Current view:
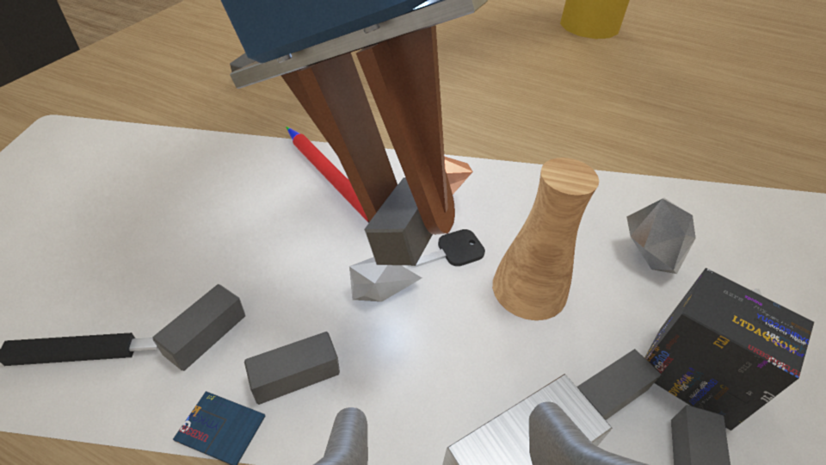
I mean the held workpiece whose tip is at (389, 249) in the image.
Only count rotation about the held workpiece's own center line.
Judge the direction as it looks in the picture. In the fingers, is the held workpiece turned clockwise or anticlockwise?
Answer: clockwise
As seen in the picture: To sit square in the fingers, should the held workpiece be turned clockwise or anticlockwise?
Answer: anticlockwise
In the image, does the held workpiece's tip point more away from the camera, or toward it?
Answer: toward
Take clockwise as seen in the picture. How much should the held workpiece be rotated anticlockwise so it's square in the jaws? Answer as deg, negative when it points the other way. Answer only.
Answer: 5.9
